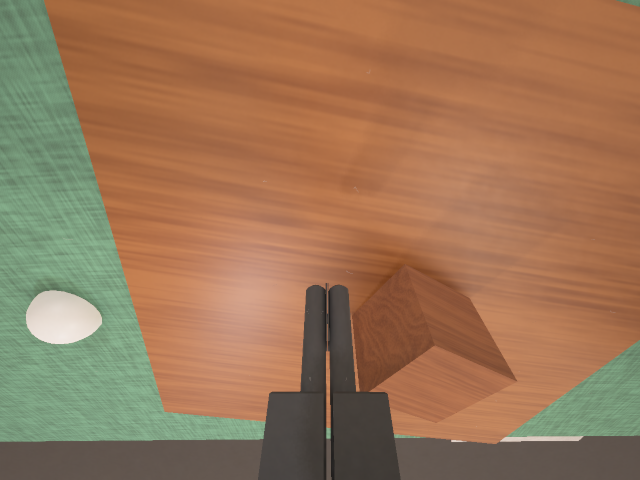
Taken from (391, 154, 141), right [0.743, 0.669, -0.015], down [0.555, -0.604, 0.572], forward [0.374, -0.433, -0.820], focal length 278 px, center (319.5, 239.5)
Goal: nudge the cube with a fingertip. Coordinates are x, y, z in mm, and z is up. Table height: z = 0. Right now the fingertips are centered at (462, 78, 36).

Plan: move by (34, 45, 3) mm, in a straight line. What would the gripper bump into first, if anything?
Nothing

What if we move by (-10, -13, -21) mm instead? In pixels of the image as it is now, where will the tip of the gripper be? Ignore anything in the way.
(299, 266)

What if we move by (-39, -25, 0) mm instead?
(237, 276)
